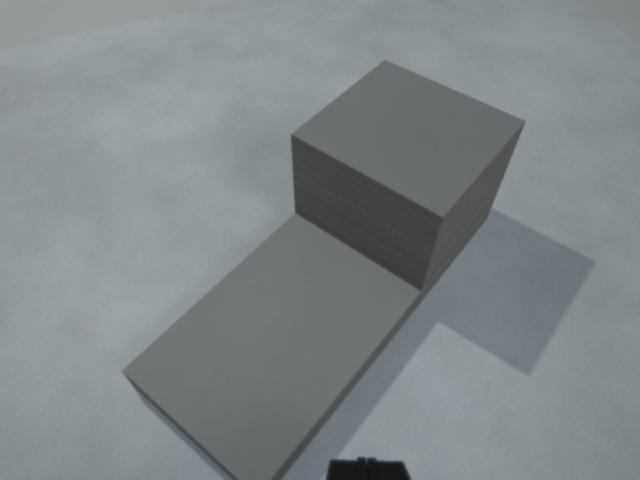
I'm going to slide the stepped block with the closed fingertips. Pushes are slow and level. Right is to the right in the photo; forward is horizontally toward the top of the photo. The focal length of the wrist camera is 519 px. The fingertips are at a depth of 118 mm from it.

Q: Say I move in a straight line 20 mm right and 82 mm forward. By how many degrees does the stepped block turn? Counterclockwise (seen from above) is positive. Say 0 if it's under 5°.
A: 11

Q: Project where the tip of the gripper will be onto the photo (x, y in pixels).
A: [413, 206]

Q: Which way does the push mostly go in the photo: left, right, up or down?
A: up

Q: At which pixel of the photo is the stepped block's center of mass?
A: [371, 218]

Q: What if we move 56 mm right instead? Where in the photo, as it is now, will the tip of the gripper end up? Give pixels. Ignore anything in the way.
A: [612, 478]

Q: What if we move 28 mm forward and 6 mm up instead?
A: [361, 353]

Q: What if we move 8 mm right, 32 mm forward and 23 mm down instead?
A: [379, 381]
